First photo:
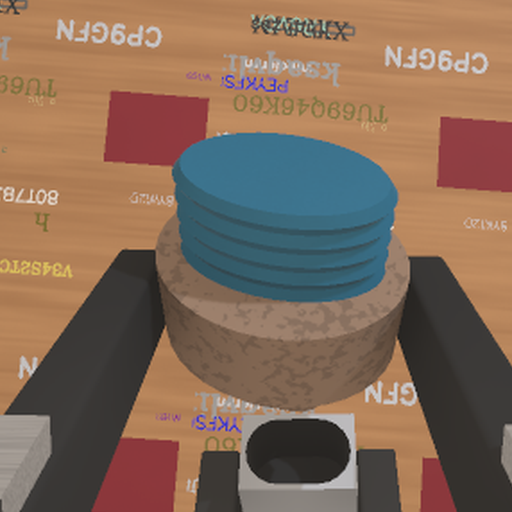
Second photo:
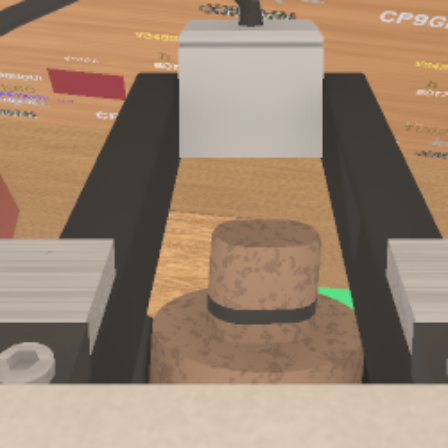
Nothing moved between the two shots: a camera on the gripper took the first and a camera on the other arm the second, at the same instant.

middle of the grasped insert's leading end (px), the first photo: (279, 379)
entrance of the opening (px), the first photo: (298, 450)
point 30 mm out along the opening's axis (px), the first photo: (293, 398)
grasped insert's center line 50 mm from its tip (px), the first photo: (281, 264)
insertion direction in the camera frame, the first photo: [0.04, 0.71, 0.70]
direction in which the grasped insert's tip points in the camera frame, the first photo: [-0.03, 0.72, 0.70]
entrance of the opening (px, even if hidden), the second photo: (250, 143)
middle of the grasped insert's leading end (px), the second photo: (266, 232)
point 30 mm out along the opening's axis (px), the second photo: (250, 258)
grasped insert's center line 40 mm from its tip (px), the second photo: (256, 374)
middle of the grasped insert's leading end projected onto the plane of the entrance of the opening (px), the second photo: (267, 135)
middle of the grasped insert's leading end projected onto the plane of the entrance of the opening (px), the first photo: (283, 425)
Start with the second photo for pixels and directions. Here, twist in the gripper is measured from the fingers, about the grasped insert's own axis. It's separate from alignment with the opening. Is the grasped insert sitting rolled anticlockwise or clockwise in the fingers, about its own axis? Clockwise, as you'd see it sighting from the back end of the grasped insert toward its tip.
clockwise
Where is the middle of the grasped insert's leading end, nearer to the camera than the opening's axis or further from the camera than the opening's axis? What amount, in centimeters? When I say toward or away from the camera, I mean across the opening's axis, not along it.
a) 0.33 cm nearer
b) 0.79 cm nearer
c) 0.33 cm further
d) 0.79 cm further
d
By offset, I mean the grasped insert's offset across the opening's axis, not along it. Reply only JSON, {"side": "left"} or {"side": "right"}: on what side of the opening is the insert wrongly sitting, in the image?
{"side": "right"}
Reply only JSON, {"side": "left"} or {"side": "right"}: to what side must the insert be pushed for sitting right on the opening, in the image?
{"side": "left"}
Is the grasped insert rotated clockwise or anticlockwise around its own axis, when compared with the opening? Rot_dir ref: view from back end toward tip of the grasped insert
clockwise
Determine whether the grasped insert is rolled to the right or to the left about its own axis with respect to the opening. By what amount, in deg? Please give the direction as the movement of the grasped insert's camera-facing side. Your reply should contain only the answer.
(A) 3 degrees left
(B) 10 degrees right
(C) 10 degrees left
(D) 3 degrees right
B
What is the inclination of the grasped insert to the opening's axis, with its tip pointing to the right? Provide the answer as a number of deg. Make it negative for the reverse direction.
4
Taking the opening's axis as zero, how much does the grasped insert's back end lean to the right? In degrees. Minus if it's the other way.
-4
